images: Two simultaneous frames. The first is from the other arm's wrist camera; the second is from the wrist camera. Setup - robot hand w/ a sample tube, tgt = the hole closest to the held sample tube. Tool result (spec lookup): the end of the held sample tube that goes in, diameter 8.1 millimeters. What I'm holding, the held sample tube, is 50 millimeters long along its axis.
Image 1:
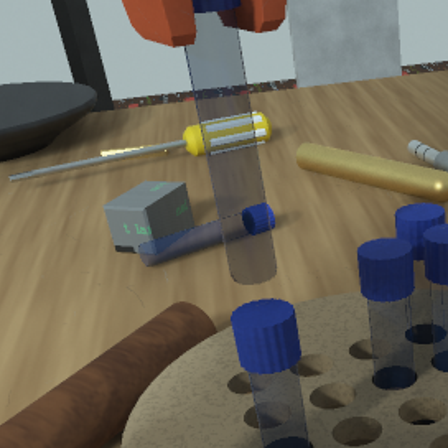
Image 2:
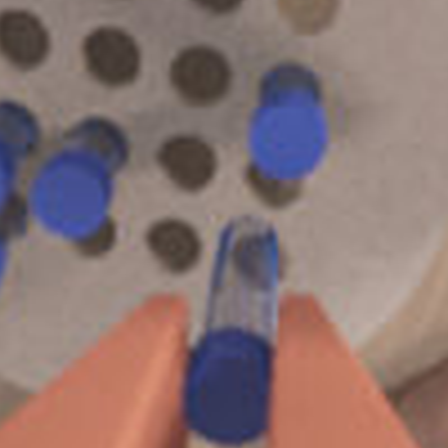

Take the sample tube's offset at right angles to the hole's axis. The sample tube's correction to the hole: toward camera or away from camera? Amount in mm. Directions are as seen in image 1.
Toward camera, 1 mm.
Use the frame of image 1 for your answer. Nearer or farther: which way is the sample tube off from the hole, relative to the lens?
Farther
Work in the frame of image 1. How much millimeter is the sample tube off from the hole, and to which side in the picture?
2 mm to the right
